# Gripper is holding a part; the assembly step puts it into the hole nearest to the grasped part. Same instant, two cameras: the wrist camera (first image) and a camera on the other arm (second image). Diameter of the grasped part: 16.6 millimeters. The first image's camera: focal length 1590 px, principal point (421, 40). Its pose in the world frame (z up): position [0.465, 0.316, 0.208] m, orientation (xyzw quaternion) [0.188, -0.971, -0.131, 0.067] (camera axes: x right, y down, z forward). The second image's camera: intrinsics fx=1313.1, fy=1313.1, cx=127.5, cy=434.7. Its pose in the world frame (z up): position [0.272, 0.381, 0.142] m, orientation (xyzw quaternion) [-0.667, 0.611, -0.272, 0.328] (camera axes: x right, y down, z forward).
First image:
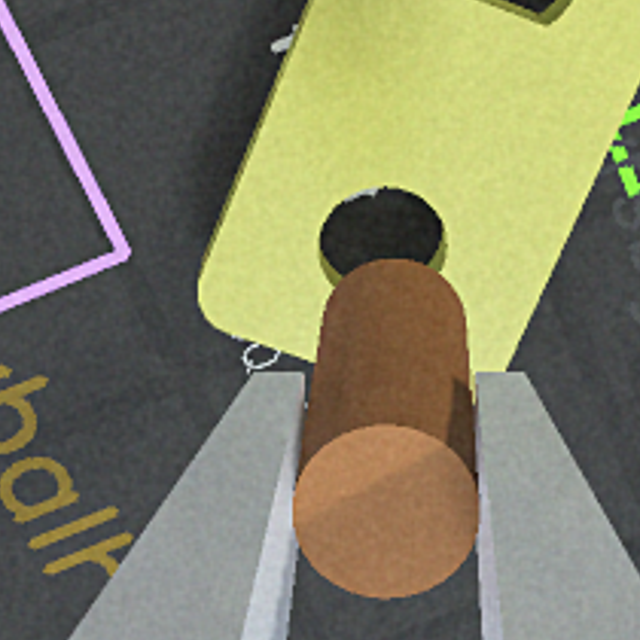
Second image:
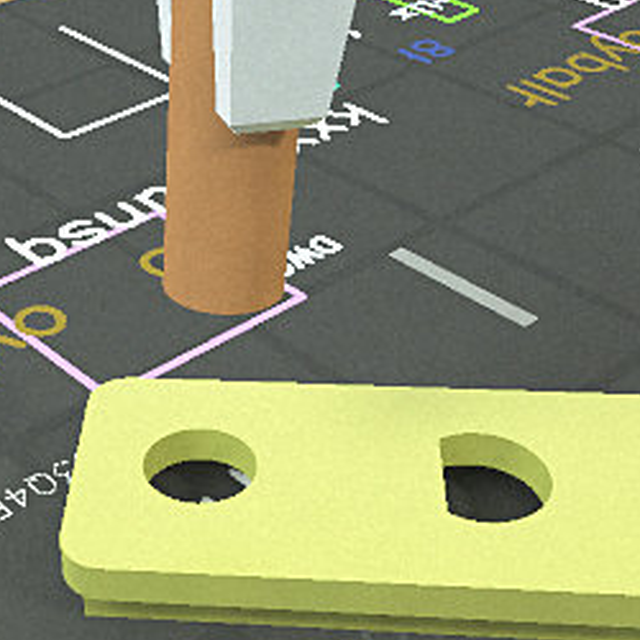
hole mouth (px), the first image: (382, 247)
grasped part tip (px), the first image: (394, 327)
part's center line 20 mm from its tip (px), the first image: (390, 402)
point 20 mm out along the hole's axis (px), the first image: (392, 313)
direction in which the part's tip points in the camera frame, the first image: [0.00, -0.21, 0.98]
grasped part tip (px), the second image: (223, 285)
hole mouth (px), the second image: (199, 464)
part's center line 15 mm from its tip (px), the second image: (229, 182)
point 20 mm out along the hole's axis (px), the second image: (199, 358)
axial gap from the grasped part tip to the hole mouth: 31.1 mm
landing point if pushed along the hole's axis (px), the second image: (221, 457)
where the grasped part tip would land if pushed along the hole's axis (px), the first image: (378, 221)
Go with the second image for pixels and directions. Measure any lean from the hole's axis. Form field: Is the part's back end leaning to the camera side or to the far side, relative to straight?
The back end leans 6° to the far side.
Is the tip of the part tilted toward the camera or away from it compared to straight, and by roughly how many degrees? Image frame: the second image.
Toward the camera, 6°
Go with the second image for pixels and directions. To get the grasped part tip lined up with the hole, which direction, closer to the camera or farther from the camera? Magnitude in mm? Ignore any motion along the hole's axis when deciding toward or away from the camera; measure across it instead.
1.7 mm closer
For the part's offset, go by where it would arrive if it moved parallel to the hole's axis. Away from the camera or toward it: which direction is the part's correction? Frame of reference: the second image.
Toward the camera.
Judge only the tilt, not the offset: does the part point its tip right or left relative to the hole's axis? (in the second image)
left
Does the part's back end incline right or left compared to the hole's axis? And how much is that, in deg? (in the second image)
3° right
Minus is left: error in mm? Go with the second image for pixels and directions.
3.3 mm
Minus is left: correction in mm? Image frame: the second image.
-3.3 mm
